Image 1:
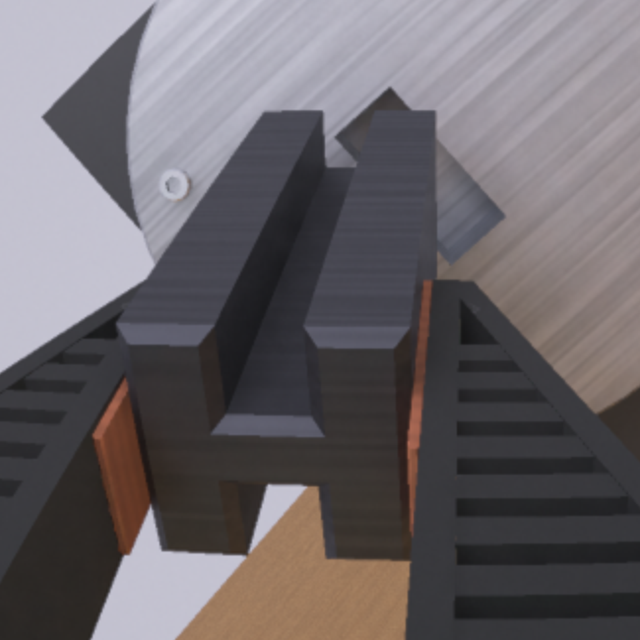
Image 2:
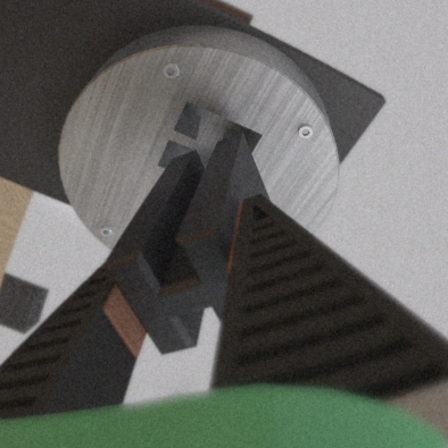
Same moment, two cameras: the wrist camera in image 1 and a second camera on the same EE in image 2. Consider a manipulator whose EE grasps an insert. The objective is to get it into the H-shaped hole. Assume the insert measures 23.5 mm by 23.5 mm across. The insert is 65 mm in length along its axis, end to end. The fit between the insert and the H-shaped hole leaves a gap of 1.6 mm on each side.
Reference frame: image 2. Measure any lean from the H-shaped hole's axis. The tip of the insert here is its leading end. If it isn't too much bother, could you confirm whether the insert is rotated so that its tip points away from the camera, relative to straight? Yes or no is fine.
Yes
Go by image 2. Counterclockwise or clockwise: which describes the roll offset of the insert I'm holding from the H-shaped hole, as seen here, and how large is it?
Clockwise, 41°.
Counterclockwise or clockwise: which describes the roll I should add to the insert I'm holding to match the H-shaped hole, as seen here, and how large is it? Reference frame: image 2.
Counterclockwise, 41°.
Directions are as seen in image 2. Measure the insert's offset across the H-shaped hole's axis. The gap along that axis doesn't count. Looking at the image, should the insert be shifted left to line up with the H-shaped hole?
Yes
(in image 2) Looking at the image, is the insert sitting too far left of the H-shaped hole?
No
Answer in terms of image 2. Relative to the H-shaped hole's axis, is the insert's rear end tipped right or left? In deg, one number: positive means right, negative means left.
-5
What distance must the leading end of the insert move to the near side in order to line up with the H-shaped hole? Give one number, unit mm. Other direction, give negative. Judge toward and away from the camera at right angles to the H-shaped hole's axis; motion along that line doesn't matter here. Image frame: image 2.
1.9
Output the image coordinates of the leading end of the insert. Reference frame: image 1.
[353, 188]
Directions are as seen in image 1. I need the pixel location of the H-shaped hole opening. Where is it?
[383, 210]
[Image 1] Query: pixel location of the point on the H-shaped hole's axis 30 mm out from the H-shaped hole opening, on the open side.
[375, 237]
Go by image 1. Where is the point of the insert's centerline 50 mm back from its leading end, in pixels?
[296, 369]
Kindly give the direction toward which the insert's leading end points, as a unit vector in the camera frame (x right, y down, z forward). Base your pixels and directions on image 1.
[-0.02, -0.39, 0.92]
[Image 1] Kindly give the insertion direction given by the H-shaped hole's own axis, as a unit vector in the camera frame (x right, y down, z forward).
[-0.08, -0.15, 0.99]
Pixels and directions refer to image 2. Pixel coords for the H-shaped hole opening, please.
[208, 150]
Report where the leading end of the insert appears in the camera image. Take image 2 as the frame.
[222, 178]
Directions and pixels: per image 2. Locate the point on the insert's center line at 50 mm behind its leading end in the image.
[197, 260]
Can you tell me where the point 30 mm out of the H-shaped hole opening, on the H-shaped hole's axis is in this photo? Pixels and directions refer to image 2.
[199, 207]
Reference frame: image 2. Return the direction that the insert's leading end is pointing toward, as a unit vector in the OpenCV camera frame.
[-0.02, -0.39, 0.92]
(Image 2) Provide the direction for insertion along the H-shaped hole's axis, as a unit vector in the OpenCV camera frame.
[-0.05, -0.62, 0.79]
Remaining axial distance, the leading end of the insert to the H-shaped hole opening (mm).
12.3 mm
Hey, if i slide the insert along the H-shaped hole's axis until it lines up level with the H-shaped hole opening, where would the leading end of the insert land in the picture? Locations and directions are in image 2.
[224, 157]
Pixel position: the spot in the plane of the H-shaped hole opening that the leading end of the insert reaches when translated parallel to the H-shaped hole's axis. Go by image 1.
[358, 181]
